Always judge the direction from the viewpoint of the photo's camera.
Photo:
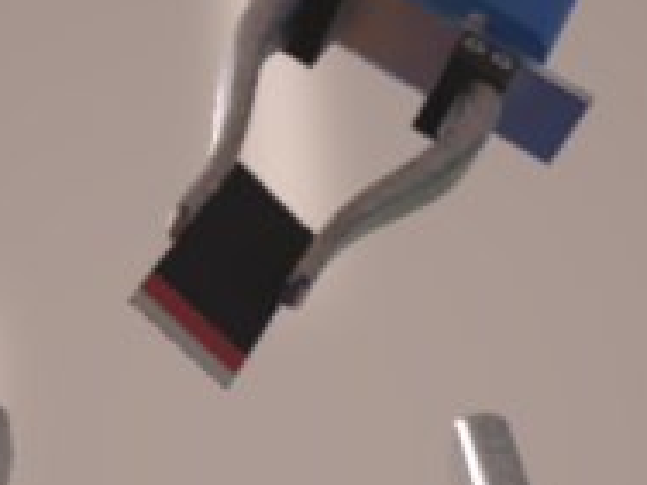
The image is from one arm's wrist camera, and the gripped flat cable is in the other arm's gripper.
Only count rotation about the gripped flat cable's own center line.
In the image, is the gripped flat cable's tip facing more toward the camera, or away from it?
Toward

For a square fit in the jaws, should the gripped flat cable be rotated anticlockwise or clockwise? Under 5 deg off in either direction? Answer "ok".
Anticlockwise
